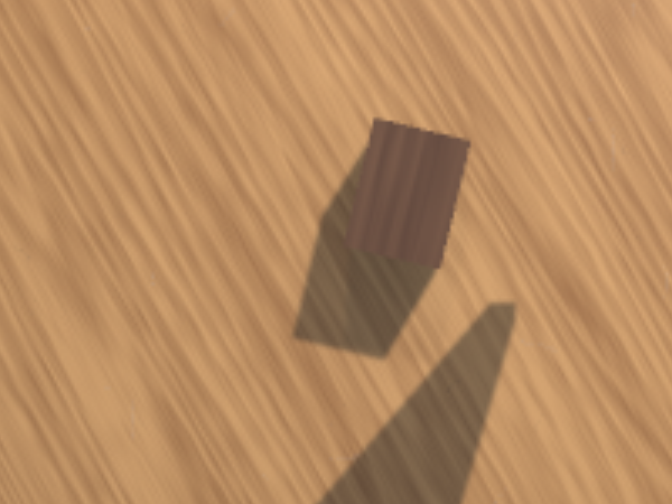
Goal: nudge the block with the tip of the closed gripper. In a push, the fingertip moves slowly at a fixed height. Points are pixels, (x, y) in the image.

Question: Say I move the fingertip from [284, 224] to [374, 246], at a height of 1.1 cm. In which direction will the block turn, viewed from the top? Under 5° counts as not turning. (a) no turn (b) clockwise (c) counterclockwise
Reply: c
